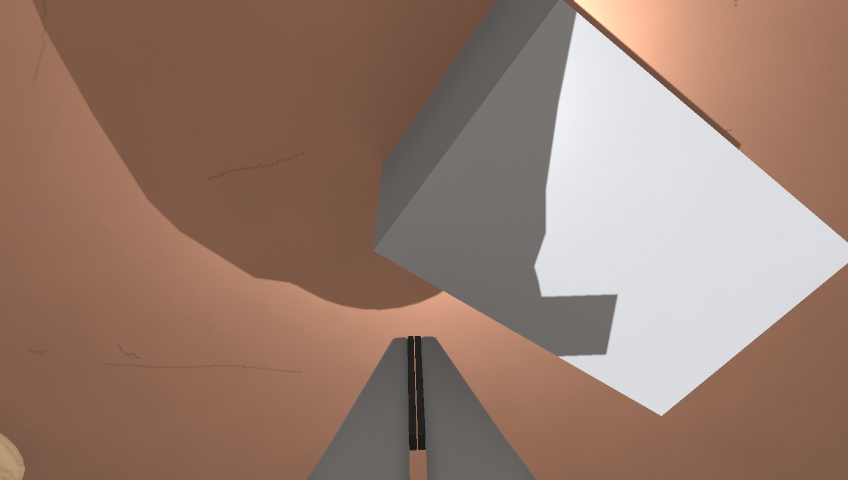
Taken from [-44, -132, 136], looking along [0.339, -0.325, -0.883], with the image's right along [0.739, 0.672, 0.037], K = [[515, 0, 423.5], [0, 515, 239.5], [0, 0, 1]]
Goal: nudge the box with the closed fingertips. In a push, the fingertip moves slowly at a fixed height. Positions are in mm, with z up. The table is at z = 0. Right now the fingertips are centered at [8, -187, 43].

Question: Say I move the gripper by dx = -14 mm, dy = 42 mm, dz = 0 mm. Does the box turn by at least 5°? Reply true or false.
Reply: true

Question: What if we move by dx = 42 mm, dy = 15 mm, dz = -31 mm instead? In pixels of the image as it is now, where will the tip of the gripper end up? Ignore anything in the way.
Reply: [548, 318]
